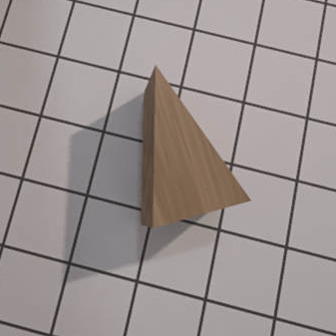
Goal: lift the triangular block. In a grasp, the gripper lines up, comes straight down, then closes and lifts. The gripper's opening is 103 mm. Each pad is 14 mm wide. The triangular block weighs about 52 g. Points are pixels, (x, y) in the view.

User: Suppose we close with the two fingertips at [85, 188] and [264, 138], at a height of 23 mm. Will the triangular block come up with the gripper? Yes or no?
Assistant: Yes
